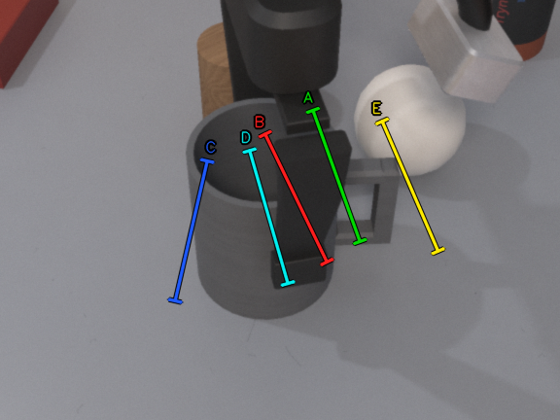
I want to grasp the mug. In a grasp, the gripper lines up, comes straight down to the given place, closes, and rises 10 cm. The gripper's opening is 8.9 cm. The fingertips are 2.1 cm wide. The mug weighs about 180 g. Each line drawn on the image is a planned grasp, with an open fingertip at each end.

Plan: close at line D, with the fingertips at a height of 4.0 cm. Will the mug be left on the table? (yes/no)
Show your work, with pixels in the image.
Open fingertips: (249, 150) and (287, 283)
Way in: clear.
The fingers overlap it by 4.4 cm from their tips.
Width at the pads: 7.1 cm
Once gripped, the pads press on it head-on.
Weight: about 180 g
Center of mass: (277, 217), 0.5 cm horizontally from the middle of where it's gripped
The pads can hold that.
Answer: no
